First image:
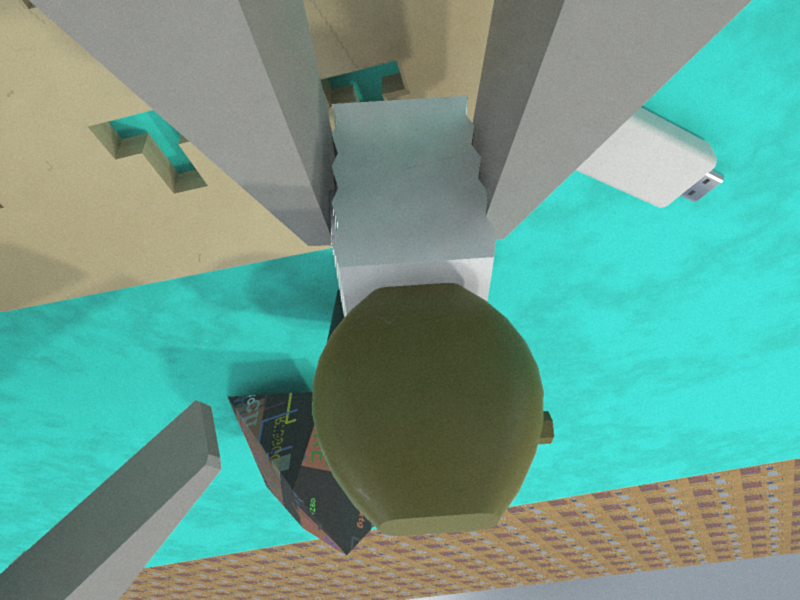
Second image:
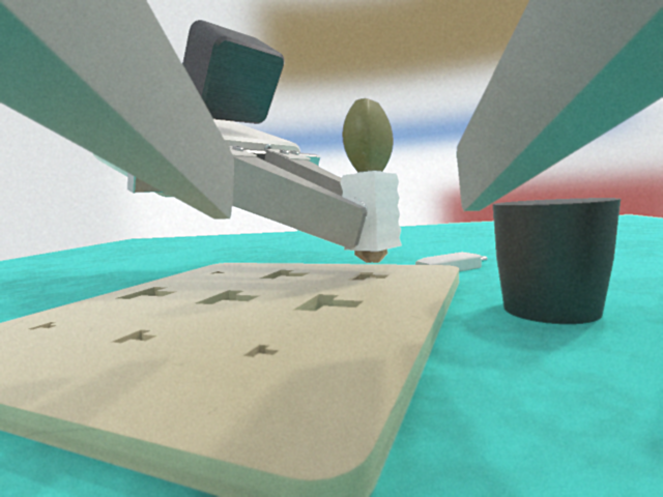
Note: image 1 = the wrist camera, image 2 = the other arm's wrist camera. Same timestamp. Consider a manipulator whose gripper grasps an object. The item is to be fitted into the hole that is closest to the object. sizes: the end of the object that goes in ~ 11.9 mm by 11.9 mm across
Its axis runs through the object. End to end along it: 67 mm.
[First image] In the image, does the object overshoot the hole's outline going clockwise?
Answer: Yes.
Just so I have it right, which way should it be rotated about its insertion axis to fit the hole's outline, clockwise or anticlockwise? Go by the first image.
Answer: Anticlockwise
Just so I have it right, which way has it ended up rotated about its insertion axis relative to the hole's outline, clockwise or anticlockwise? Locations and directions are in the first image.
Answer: Clockwise
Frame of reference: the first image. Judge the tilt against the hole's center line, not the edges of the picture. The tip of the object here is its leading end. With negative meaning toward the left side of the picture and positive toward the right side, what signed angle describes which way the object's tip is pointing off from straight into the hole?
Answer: -2°
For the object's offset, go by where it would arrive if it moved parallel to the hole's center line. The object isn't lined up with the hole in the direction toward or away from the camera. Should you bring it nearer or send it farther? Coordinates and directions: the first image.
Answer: Farther
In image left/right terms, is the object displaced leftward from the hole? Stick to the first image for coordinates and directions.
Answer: No
